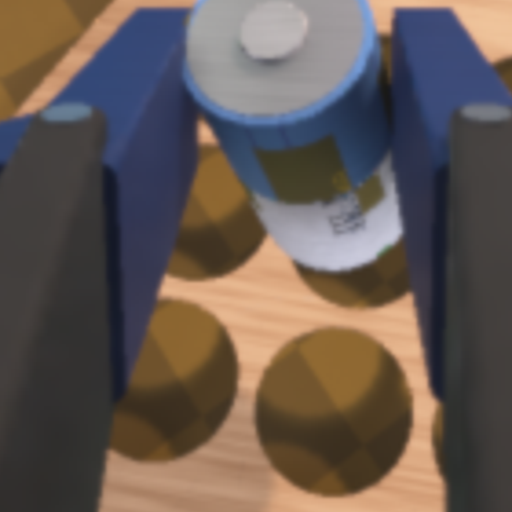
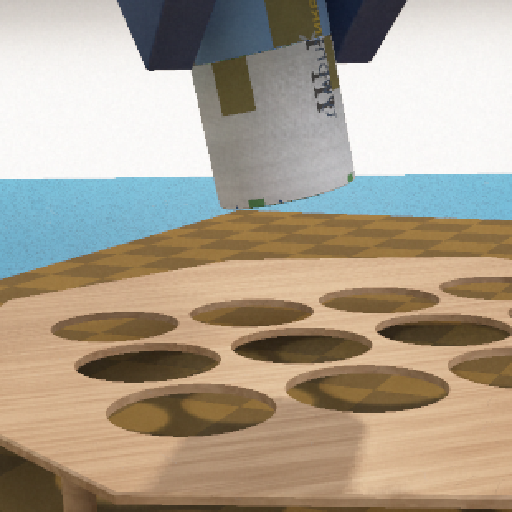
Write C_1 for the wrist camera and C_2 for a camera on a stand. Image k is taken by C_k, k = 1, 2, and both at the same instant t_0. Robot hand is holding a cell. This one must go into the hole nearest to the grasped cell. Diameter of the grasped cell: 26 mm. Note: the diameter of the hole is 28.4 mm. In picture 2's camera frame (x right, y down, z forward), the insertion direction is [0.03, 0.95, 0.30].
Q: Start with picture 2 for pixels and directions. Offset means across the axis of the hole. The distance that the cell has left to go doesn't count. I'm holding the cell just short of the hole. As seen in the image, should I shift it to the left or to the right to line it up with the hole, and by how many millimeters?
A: To the right, 2.4 mm
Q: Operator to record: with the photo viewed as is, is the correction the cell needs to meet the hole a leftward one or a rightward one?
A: Rightward
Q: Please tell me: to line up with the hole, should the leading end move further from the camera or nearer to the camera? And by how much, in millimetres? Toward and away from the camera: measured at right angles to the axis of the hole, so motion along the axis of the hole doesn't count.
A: Further, 5.4 mm
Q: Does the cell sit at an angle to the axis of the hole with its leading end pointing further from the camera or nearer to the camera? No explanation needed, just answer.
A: Further
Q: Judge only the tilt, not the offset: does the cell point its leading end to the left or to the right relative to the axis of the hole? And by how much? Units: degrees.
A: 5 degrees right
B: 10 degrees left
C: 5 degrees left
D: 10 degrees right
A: D
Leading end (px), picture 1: (337, 194)
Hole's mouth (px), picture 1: (360, 235)
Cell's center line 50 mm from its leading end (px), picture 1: (274, 35)
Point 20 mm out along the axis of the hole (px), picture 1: (363, 198)
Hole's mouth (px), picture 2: (301, 344)
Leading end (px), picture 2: (287, 192)
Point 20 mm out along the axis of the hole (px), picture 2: (300, 245)
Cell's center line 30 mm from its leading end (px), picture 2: (255, 26)
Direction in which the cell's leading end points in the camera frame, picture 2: [0.21, 0.92, 0.32]
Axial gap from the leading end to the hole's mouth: 30.9 mm
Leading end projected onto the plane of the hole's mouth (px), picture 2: (289, 351)
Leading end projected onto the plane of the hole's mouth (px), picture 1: (335, 253)
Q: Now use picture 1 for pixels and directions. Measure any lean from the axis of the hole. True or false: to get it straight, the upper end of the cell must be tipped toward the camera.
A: True
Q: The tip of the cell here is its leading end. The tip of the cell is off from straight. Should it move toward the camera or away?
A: away
